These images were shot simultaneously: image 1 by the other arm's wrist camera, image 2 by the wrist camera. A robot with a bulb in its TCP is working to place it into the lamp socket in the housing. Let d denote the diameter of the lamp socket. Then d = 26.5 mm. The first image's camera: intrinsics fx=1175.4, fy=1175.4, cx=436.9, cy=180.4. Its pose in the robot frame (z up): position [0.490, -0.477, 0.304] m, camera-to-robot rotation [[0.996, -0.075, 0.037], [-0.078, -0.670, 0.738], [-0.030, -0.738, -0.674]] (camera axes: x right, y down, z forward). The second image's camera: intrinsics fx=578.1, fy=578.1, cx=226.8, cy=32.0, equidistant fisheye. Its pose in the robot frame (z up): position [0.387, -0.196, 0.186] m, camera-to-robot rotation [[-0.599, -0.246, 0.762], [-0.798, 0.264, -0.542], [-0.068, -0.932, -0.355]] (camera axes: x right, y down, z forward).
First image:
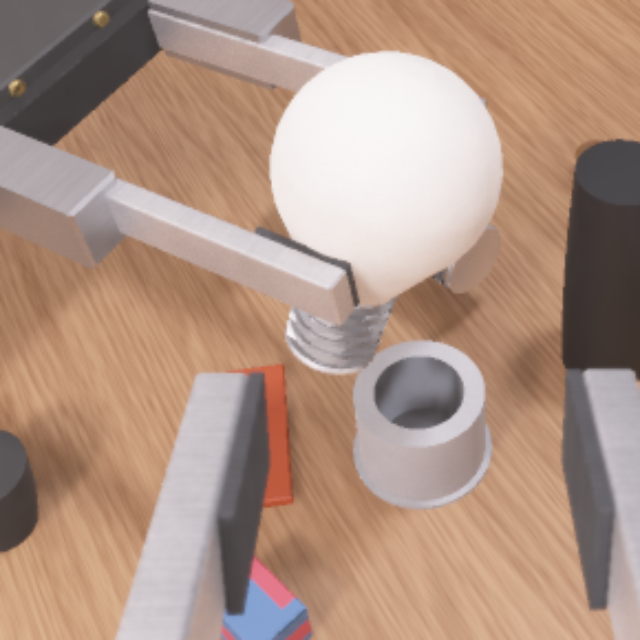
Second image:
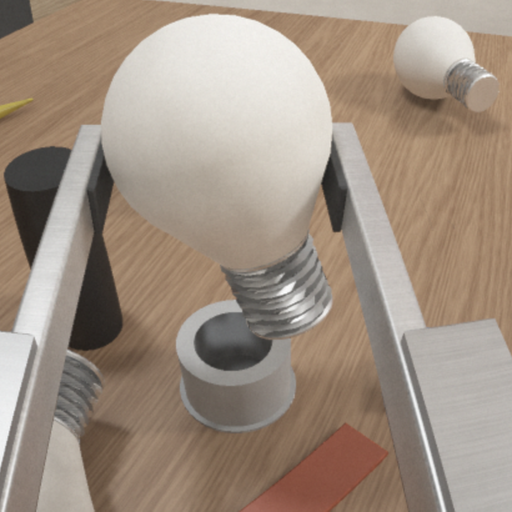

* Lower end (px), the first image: (329, 342)
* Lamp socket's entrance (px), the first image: (418, 391)
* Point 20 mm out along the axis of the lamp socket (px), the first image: (416, 347)
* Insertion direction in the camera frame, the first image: [0.03, 0.74, 0.67]
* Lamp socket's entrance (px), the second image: (233, 340)
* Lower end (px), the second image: (290, 311)
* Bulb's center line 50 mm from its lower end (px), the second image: (229, 160)
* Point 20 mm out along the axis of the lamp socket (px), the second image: (229, 301)
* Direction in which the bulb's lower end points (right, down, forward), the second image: [0.35, 0.93, 0.15]
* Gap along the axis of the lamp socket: 31 mm
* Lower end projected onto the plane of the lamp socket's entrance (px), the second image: (290, 372)
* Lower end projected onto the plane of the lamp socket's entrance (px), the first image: (339, 412)
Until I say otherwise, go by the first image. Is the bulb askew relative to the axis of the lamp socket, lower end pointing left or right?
Left
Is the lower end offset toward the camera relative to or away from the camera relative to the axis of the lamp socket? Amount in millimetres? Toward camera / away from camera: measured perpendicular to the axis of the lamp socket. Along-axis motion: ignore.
Toward, 4 mm
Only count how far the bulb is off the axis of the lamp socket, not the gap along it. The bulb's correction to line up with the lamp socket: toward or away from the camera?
Away
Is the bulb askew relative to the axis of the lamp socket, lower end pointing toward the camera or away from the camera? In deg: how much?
Toward, 6°
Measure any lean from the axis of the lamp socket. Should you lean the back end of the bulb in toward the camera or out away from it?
toward
